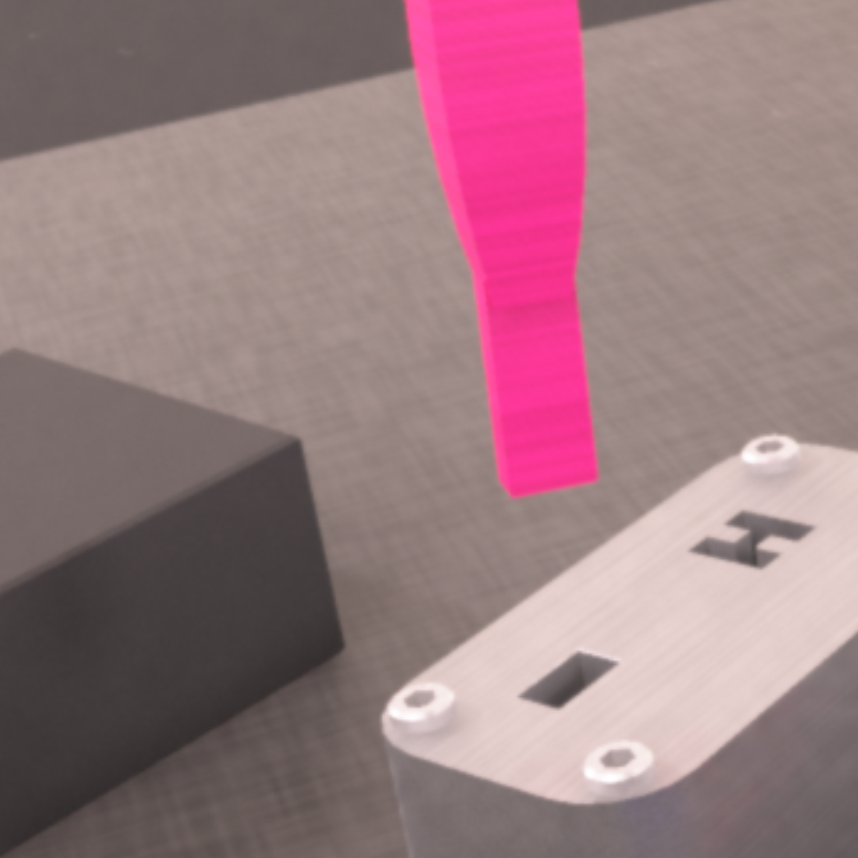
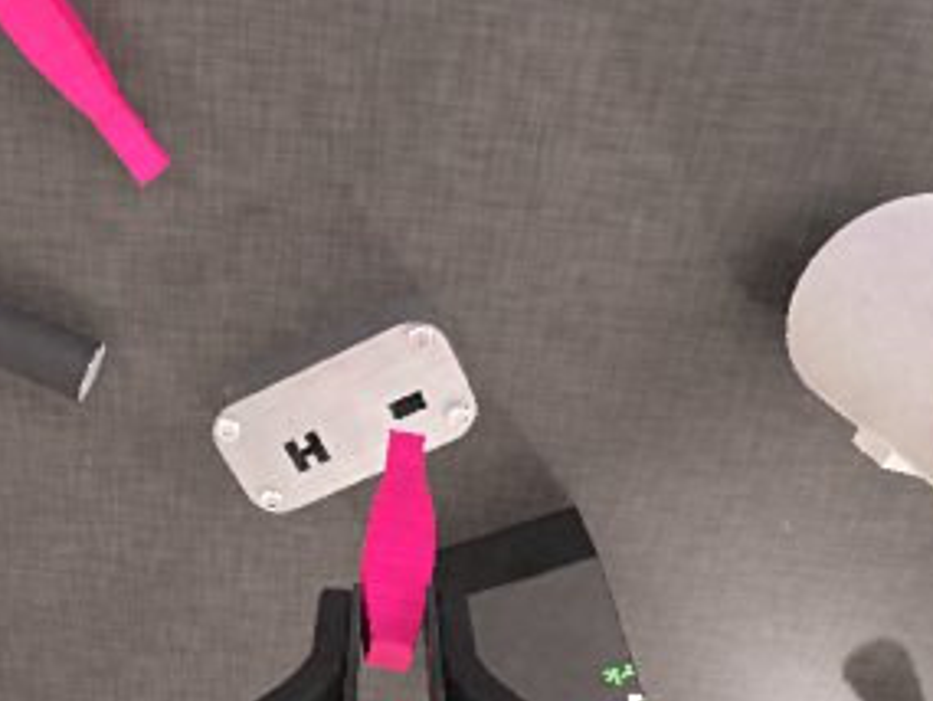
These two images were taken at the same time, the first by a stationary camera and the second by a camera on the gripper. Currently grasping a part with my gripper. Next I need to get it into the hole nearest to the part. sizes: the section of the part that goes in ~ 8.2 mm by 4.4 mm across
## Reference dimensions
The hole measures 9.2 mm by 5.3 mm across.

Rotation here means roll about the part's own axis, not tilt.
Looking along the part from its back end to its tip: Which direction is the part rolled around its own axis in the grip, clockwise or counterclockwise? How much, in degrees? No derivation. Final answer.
clockwise, 8°
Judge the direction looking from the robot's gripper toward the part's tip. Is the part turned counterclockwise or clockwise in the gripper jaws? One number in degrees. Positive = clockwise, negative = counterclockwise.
8
